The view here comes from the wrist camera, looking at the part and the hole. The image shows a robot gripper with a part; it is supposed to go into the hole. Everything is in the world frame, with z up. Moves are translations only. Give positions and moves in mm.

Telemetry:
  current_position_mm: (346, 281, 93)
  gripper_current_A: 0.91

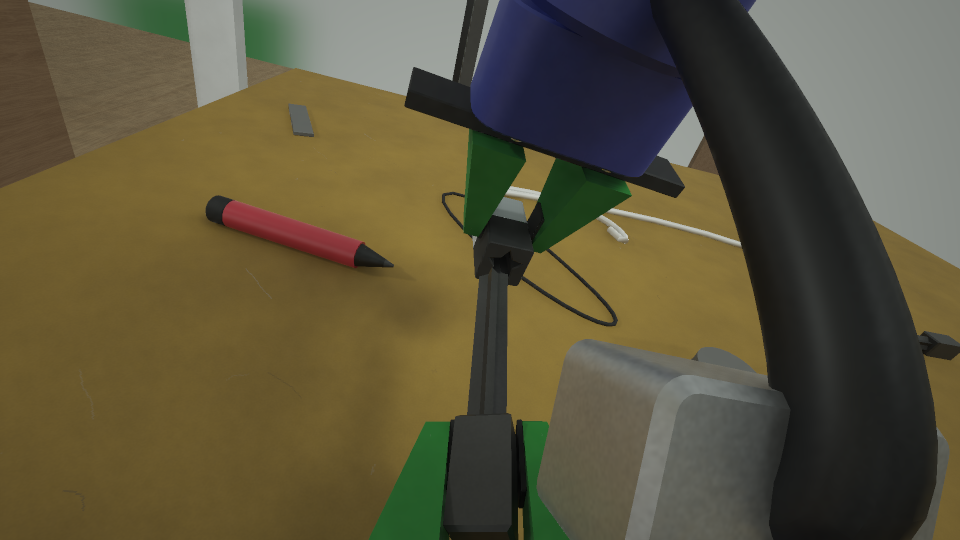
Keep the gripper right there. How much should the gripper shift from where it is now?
(0, 0, 0)
